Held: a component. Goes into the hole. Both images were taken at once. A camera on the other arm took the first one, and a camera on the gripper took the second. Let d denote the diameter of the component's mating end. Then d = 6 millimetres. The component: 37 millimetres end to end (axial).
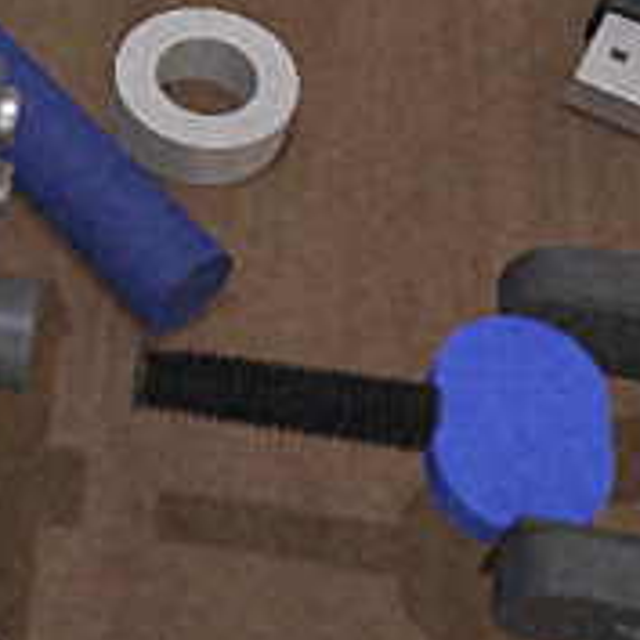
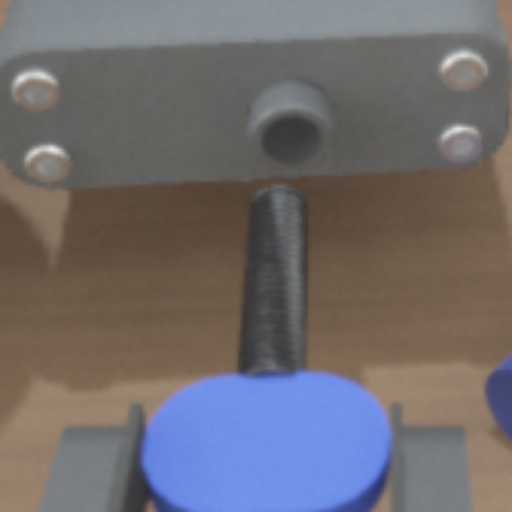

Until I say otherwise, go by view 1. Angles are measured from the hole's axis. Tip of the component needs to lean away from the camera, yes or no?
No
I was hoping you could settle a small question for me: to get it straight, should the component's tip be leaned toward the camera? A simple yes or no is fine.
Yes
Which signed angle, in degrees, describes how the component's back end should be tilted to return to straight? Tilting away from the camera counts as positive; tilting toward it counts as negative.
+2°
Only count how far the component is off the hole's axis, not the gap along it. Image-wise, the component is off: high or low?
Low
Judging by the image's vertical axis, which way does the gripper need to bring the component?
Up
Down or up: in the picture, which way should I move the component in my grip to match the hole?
up
